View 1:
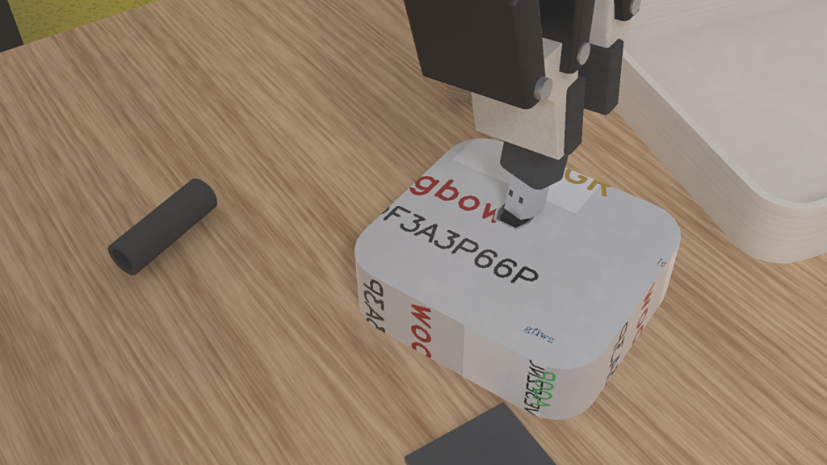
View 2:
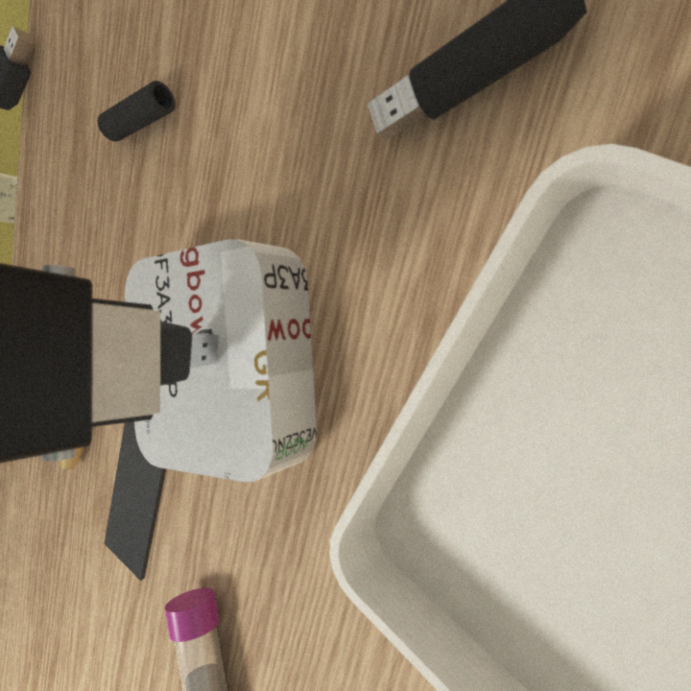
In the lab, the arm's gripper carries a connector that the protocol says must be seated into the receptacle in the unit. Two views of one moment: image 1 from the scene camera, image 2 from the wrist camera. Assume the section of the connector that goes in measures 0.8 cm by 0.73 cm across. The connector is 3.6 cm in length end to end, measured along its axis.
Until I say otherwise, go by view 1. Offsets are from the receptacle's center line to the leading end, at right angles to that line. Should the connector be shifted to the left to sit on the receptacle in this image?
Yes
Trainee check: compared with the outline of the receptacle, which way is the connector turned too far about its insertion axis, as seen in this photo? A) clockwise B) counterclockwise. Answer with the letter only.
A
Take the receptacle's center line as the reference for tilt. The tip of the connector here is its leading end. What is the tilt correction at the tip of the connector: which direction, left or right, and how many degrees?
Right, 6°
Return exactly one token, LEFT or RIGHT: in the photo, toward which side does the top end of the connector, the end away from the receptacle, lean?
RIGHT
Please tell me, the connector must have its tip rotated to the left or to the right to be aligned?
To the right.
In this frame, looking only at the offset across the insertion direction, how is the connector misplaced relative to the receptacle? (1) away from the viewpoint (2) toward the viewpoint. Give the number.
1
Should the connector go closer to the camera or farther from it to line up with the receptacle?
Closer
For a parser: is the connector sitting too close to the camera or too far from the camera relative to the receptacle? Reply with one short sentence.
It is too far from the camera.
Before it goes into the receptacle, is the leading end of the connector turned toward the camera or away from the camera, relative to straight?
toward
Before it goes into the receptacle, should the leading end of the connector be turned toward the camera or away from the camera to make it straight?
away
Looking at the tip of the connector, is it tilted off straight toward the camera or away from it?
Toward
